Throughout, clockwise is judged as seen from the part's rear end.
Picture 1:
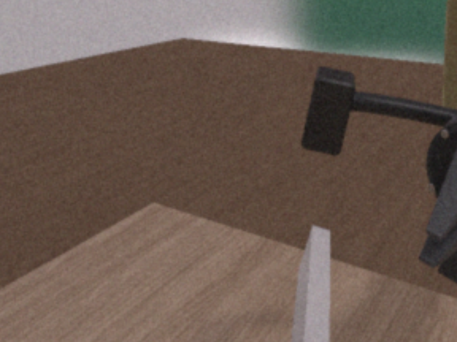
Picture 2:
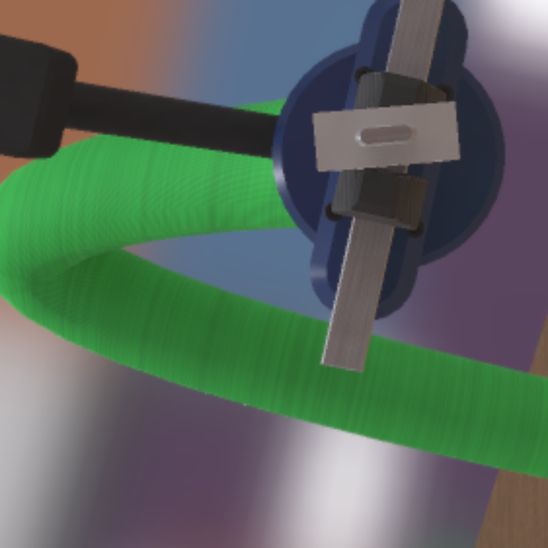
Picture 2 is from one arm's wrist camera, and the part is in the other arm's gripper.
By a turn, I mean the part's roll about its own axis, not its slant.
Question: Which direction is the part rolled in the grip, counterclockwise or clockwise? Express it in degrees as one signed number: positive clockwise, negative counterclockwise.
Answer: 17

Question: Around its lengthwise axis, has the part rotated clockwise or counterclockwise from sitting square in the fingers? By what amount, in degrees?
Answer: 17° clockwise
